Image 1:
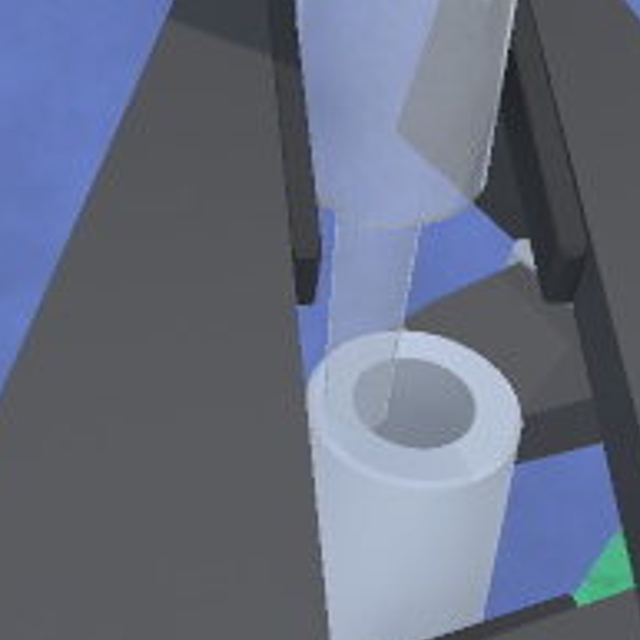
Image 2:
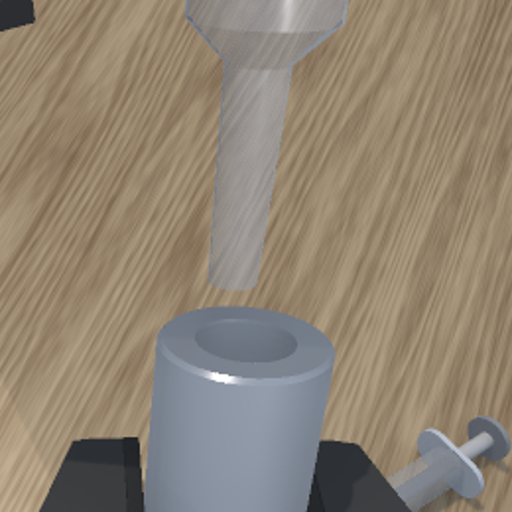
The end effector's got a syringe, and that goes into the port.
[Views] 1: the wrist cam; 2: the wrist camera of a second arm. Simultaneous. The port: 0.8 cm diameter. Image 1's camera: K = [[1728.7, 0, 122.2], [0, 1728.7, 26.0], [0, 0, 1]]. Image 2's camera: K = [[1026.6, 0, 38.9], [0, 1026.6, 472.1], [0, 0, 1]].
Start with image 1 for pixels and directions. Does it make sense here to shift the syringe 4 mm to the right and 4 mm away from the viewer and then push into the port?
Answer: Yes. It's already straight, so go ahead.
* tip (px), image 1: (354, 407)
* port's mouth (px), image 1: (414, 401)
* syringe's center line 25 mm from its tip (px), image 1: (395, 86)
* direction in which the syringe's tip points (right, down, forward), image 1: [-0.01, 0.83, 0.56]
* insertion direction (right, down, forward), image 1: [-0.01, 0.83, 0.56]
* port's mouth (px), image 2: (245, 339)
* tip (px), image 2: (232, 281)
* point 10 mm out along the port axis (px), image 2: (262, 215)
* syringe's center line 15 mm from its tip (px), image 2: (255, 89)
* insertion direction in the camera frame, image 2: [-0.01, 0.84, 0.54]
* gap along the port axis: 3 mm
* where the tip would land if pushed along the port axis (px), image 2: (228, 311)
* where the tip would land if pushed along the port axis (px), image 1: (351, 437)
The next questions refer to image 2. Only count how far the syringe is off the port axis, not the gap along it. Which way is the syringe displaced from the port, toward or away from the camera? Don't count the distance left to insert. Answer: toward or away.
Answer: away
